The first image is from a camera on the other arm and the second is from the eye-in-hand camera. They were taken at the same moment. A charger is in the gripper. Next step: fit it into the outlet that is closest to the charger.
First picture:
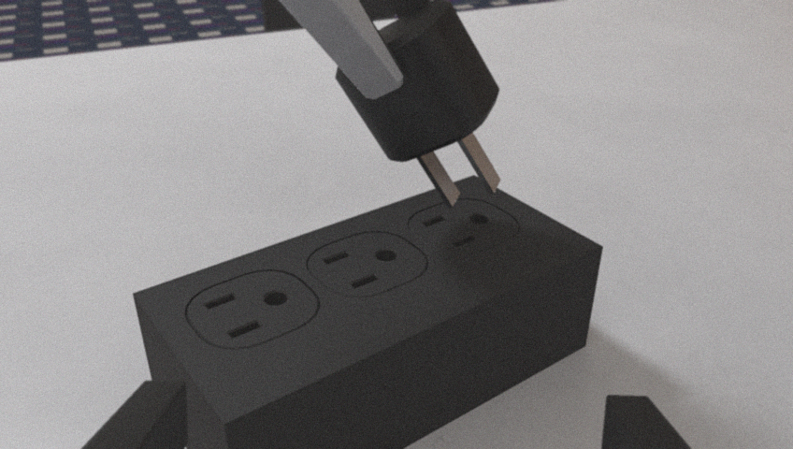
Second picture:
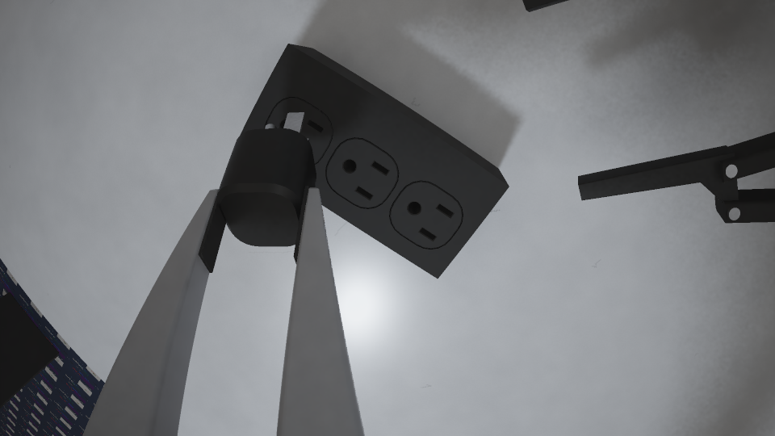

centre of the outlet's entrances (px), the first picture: (463, 224)
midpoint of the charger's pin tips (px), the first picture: (480, 184)
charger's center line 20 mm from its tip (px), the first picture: (442, 121)
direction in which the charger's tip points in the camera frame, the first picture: [0.53, 0.77, 0.35]
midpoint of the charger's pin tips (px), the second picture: (285, 127)
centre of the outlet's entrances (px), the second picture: (297, 132)
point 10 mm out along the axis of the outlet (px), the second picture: (288, 136)
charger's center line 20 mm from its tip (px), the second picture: (276, 163)
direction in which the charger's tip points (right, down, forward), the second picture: [0.00, -0.78, 0.63]
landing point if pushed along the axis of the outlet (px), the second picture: (297, 123)
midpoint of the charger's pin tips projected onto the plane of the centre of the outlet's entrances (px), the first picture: (477, 227)

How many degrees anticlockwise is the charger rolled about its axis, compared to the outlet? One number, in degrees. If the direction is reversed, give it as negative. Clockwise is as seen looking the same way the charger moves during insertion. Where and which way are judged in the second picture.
30

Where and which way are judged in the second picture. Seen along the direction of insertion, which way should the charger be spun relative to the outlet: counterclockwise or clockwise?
It should be spun clockwise.

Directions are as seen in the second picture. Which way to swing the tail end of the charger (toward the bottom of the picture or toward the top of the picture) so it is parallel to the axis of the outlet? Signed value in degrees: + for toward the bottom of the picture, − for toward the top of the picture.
-32

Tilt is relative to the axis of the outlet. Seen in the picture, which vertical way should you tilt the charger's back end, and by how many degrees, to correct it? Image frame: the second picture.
Up, 32°

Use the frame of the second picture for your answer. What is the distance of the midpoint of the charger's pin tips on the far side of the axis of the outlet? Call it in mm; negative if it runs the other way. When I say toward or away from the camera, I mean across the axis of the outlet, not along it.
-1.5

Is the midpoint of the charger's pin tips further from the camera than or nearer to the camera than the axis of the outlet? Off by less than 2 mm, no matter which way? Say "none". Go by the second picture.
none
